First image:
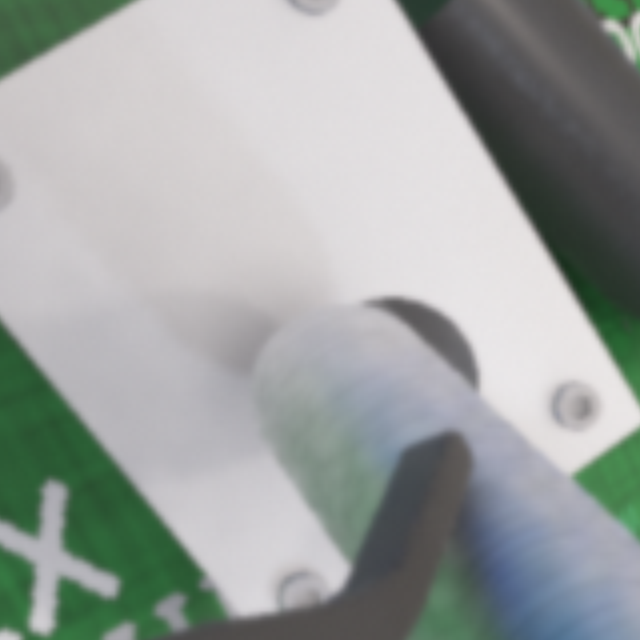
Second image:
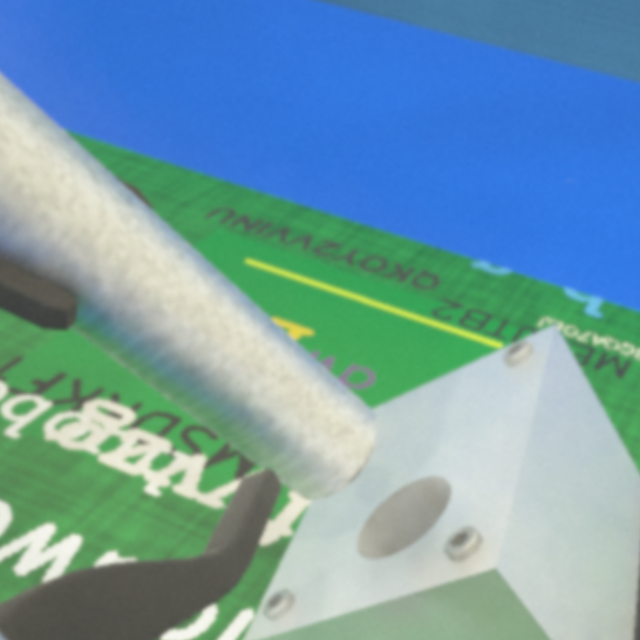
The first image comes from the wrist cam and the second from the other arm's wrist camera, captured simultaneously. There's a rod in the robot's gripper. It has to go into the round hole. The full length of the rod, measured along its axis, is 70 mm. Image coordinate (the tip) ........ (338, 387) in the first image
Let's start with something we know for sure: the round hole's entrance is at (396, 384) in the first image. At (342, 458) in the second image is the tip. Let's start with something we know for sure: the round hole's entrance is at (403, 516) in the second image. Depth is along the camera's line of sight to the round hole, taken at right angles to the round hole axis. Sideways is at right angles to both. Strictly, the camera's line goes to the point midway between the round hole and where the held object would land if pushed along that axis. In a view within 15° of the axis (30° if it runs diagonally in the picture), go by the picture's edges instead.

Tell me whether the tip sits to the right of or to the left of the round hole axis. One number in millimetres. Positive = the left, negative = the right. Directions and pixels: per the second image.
1.4
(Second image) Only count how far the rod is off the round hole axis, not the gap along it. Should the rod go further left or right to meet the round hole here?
right
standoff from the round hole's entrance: 9.5 mm
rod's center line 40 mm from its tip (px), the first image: (509, 585)
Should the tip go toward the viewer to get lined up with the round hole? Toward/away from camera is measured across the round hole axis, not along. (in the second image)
yes
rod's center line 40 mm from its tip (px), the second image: (85, 248)
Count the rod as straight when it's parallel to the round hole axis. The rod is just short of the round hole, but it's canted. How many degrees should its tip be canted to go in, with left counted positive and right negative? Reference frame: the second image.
+10°
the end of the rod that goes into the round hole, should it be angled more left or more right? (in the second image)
left
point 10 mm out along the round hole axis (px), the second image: (360, 464)
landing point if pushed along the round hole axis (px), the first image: (319, 375)
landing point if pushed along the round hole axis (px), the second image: (382, 506)
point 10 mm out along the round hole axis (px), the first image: (420, 397)
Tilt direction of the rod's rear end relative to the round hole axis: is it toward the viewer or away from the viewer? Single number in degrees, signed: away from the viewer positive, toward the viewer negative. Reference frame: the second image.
-9
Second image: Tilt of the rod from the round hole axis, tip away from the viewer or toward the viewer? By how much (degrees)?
away, 9°
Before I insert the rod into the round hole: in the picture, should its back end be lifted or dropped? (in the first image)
Lifted
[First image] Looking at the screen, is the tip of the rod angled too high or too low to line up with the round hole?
Too high
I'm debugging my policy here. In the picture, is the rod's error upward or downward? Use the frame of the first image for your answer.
Upward
